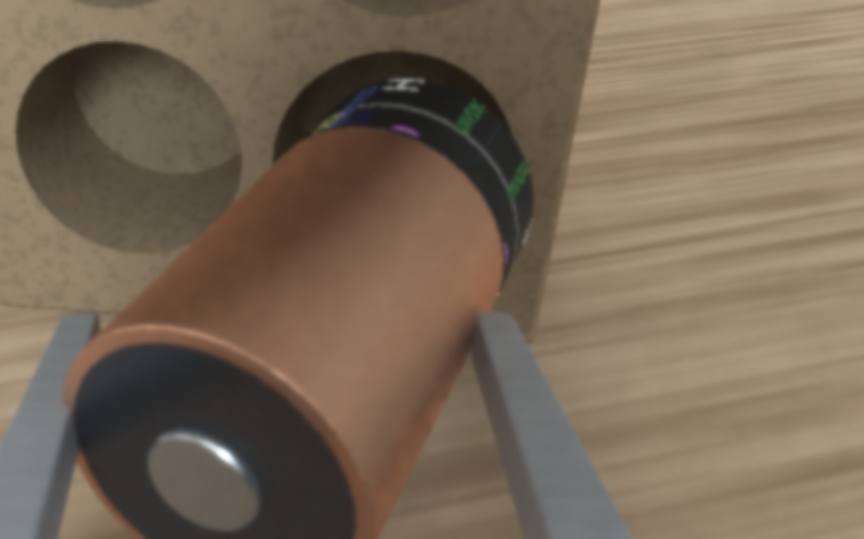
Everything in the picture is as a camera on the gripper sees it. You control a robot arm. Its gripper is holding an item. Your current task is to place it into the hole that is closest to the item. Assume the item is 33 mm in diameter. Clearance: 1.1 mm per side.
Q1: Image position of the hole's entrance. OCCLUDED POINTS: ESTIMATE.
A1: (391, 167)
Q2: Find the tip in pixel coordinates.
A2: (415, 191)
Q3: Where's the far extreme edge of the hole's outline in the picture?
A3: (389, 269)
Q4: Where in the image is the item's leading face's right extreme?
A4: (534, 210)
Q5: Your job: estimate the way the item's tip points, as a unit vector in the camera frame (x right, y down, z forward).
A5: [0.44, -0.52, 0.73]
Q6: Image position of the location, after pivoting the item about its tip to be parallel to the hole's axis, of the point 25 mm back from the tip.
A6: (415, 289)
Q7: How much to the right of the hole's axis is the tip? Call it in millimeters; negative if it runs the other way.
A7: +3
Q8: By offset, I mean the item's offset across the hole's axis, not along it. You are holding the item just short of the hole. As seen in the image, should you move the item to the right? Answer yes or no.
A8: No
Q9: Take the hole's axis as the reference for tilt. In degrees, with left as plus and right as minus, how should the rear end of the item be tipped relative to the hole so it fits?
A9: -18.3°
